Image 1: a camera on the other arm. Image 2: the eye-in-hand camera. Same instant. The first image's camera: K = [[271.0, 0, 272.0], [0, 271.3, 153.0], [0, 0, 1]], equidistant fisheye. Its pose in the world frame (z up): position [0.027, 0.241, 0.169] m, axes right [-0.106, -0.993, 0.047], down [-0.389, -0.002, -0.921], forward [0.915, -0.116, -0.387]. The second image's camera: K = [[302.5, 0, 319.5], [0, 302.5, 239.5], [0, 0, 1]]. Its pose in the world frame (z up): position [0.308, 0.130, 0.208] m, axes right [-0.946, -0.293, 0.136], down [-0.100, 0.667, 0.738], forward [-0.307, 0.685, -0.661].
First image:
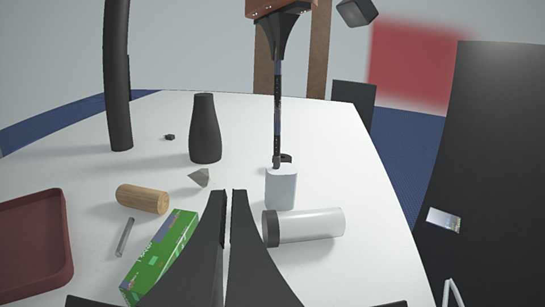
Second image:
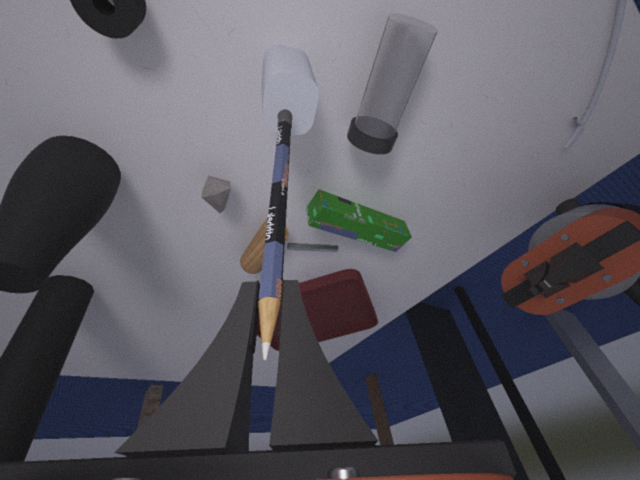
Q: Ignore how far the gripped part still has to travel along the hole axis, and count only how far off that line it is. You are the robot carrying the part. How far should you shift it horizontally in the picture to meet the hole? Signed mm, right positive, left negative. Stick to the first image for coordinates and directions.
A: -1 mm

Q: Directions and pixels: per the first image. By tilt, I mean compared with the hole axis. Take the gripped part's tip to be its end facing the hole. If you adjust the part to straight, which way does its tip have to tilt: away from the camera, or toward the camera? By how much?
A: Away from the camera, 5 degrees

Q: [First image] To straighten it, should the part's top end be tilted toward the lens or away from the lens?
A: Toward the lens, 5 degrees.

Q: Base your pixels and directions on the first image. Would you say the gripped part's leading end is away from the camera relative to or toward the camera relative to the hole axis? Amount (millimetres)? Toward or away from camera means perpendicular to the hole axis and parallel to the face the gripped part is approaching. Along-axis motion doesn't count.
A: 0 mm

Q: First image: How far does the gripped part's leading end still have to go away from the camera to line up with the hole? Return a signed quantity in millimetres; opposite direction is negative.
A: 0

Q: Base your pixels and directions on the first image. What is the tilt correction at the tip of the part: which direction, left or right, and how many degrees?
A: Left, 2°

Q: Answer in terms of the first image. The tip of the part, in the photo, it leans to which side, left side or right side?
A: right

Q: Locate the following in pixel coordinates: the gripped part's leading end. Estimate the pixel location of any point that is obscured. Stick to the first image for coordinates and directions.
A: (276,167)

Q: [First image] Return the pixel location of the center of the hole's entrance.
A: (275,167)

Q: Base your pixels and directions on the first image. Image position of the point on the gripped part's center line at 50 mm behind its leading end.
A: (277,120)

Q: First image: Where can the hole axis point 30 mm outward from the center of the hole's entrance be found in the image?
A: (276,141)

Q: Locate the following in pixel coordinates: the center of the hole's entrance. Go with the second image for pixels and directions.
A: (285,117)

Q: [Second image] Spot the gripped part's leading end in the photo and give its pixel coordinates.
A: (285,115)

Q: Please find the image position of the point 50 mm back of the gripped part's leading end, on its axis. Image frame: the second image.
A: (281,168)

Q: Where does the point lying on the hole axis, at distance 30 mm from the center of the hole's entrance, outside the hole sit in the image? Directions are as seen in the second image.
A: (288,146)

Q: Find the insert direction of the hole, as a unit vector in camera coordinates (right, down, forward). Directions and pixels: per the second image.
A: [-0.14, -0.74, 0.66]

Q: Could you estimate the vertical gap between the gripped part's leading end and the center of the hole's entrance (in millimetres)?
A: 0 mm

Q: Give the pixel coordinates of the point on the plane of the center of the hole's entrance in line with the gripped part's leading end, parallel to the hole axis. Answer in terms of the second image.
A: (285,114)

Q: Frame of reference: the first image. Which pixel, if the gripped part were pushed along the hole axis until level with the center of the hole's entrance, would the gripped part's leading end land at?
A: (276,167)

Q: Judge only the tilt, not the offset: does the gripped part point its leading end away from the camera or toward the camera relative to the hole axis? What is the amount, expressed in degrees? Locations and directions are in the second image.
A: 0°

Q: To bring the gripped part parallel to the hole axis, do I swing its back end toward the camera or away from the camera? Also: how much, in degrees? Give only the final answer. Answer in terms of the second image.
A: 0°
